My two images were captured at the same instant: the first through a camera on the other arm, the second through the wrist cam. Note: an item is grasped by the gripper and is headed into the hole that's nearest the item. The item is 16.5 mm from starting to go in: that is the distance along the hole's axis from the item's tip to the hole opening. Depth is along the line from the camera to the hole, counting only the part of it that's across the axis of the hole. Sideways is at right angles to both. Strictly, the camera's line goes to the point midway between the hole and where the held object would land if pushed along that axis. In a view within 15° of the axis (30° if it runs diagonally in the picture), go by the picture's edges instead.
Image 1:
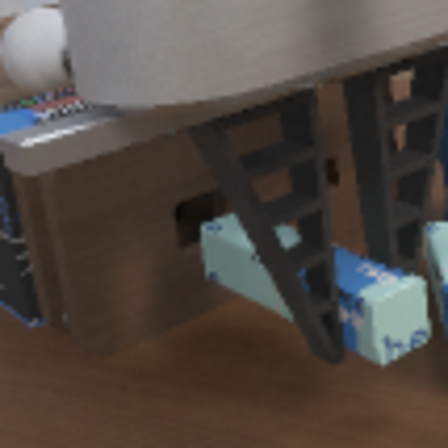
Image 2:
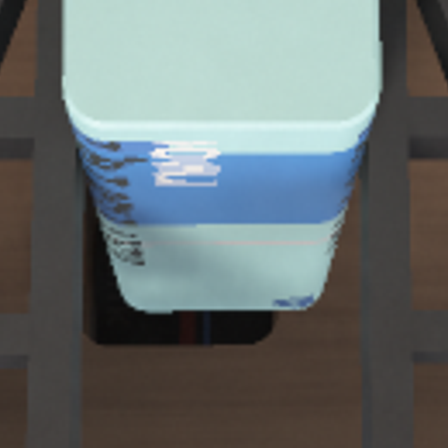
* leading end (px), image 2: (222, 210)
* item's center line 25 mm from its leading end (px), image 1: (289, 271)
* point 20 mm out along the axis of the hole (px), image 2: (173, 201)
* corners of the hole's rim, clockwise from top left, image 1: (172, 205), (223, 186), (231, 240), (181, 261)
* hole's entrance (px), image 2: (178, 246)
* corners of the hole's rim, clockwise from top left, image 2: (80, 150), (277, 149), (277, 344), (77, 346)
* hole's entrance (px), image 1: (202, 223)
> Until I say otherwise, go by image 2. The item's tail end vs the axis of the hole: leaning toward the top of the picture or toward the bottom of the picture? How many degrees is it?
0.0 degrees
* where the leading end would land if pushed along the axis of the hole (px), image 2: (222, 246)
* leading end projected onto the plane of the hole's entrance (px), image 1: (191, 227)
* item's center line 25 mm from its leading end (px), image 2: (222, 139)
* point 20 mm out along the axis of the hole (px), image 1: (247, 242)
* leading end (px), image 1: (227, 243)
